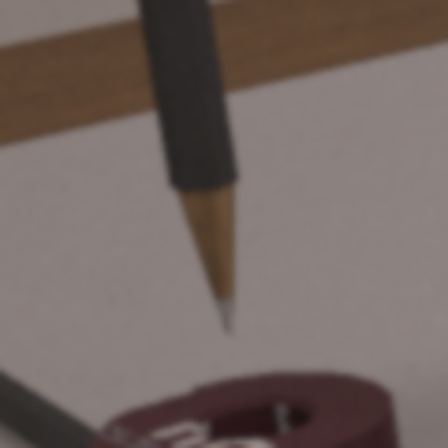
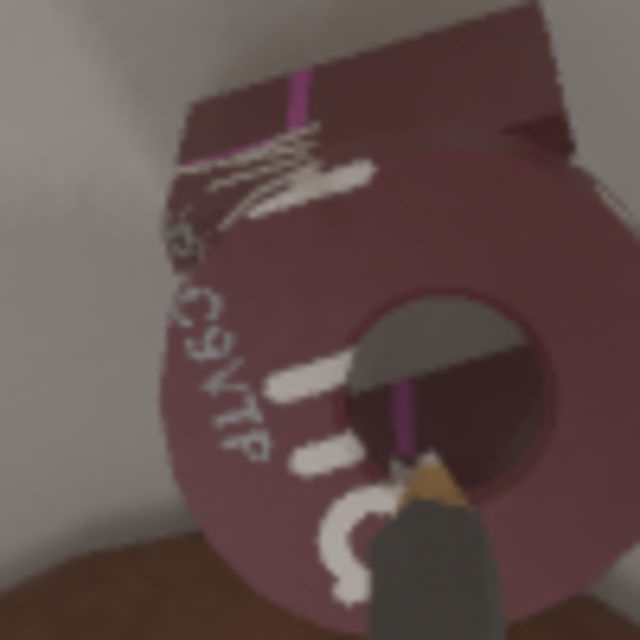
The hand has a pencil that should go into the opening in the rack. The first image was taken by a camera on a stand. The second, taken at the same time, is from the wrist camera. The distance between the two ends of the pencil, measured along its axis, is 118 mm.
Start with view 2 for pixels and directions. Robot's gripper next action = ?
It's lined up and straight, so push it straight in.
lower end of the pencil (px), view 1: (230, 335)
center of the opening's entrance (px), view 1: (254, 418)
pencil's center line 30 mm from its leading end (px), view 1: (186, 77)
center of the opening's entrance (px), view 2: (445, 399)
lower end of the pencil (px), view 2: (430, 458)
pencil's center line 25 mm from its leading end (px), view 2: (436, 602)
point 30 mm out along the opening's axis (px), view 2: (454, 559)
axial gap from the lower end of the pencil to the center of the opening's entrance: 11 mm
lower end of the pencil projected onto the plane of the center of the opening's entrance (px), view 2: (428, 406)
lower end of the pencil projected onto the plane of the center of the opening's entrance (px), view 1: (245, 421)
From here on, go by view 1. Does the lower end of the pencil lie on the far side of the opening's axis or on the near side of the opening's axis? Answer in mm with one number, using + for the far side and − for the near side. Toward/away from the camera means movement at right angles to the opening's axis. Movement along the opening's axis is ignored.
-1
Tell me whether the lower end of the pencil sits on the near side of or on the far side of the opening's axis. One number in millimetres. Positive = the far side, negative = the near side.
-1
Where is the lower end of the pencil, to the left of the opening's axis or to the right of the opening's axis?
left
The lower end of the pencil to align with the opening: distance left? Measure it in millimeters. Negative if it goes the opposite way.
-1
